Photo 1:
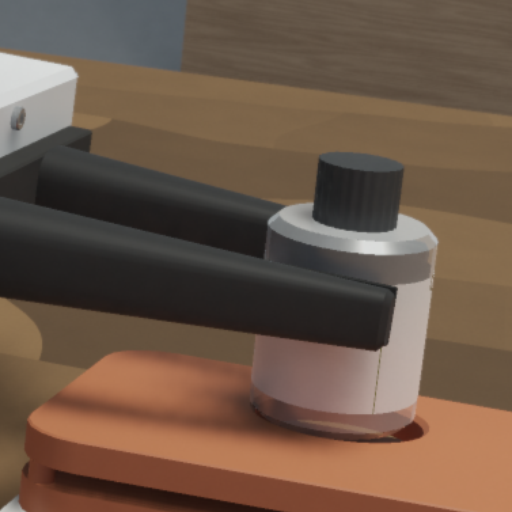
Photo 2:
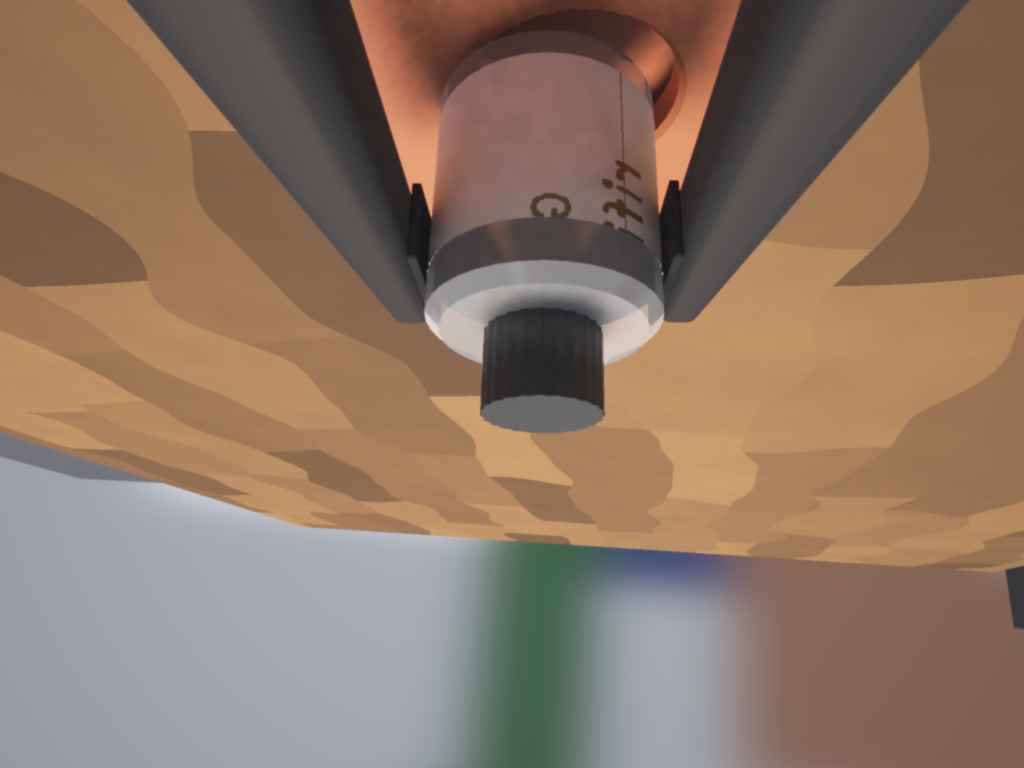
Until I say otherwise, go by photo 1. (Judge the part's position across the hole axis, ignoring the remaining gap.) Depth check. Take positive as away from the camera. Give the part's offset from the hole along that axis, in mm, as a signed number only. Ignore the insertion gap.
-3.9
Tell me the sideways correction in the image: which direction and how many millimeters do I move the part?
Right, 1.8 mm
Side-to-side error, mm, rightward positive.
-1.8 mm
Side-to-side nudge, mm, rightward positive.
1.8 mm
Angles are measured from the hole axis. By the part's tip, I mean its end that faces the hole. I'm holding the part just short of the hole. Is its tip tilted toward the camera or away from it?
Away from the camera.
